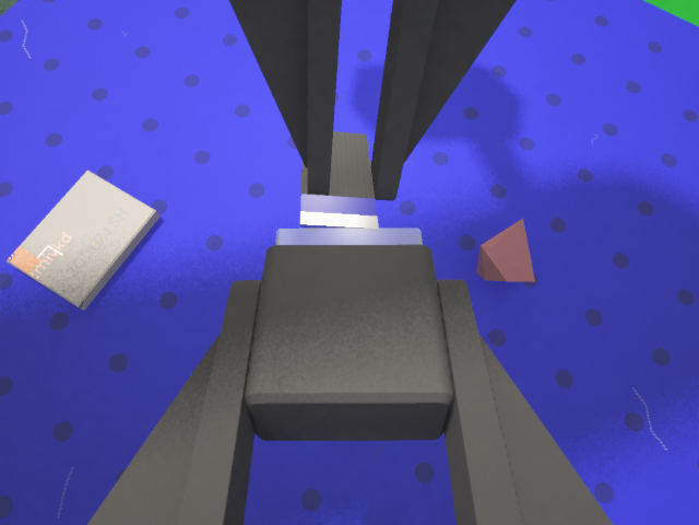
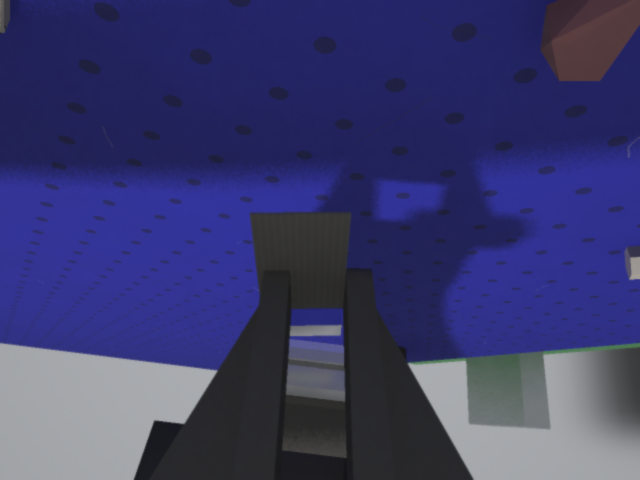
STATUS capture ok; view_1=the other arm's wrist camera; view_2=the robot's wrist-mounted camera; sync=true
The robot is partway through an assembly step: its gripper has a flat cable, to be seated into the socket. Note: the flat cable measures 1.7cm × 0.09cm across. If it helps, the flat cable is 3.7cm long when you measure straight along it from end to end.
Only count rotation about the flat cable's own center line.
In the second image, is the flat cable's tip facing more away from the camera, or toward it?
away
